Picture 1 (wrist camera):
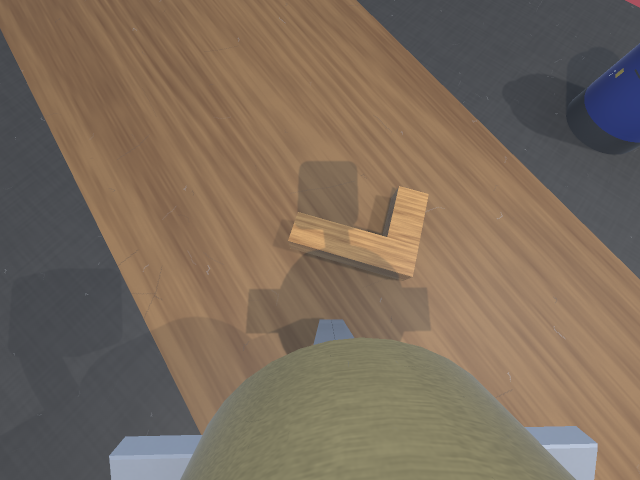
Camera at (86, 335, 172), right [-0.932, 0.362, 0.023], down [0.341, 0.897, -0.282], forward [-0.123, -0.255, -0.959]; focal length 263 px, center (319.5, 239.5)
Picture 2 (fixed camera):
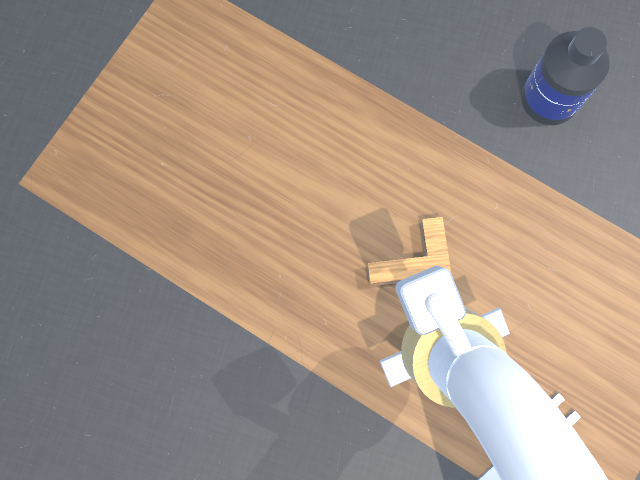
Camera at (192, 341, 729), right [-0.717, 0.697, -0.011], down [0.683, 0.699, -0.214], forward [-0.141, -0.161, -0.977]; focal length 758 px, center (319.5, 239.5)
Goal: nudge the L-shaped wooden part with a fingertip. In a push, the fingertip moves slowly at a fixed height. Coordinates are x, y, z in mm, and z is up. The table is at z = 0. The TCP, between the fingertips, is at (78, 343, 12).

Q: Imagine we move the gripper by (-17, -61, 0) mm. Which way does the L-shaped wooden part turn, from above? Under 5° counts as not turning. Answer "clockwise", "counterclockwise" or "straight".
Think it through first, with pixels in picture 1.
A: The push goes from (331, 325) to (320, 222).
In picture 1, it goes mostly up.
The center of mass is at (368, 238).
The push's line passes left of the center of mass.
Pushing up, left of the center of mass, turns it clockwise.
Answer: clockwise
